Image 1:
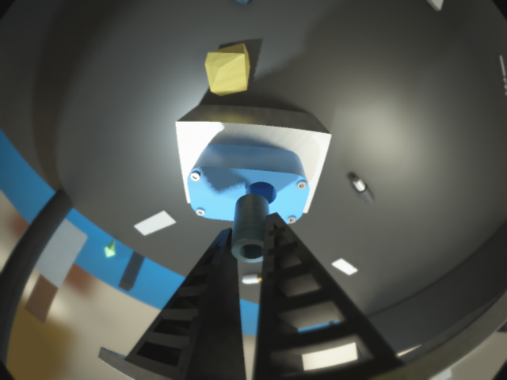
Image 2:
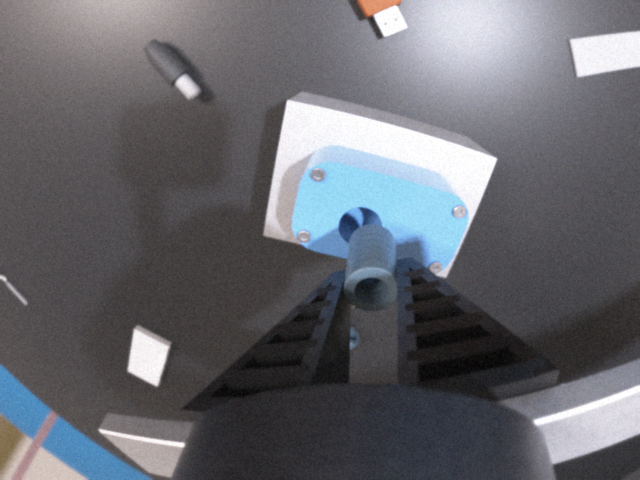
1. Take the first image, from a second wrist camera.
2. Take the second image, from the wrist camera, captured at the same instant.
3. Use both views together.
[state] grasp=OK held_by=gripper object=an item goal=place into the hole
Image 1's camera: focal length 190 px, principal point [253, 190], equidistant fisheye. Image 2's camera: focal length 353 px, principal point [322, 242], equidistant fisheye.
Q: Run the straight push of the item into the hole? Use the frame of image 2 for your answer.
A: Not yet. Swing the item's tail end 3° to the right, pivoting on its tip. Move the item 3.7 mm to the left and 1.7 mm nearer to the camera. Then push it straight in.
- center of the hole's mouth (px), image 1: [261, 194]
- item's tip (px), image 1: [252, 207]
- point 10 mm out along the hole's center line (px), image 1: [260, 208]
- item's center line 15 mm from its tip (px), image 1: [251, 231]
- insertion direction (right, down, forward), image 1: [0.04, -0.61, 0.79]
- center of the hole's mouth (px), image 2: [360, 227]
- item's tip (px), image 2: [372, 244]
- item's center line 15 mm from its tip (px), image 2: [371, 270]
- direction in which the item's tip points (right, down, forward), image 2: [0.12, -0.51, 0.85]
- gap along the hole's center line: 10.2 mm
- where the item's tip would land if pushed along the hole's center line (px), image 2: [370, 230]
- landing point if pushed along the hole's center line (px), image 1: [253, 193]
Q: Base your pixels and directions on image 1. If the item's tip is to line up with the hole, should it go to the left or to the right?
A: right
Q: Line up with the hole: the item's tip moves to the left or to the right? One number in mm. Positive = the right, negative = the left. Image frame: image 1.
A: 4.0
